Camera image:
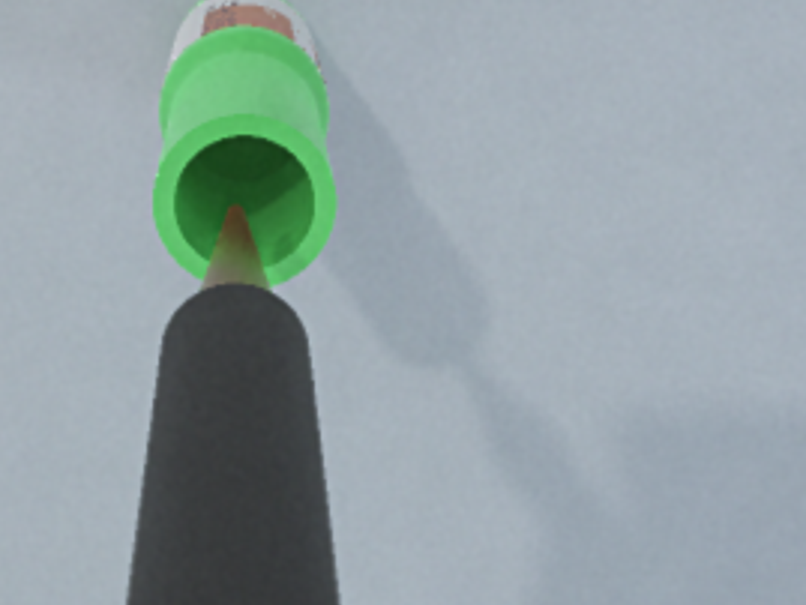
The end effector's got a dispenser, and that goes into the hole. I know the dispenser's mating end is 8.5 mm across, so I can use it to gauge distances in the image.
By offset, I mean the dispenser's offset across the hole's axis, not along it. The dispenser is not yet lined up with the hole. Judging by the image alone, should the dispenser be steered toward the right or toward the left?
Toward the right
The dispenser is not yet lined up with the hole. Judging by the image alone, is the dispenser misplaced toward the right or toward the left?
Toward the left
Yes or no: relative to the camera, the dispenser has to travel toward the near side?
No
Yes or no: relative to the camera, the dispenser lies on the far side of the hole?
No
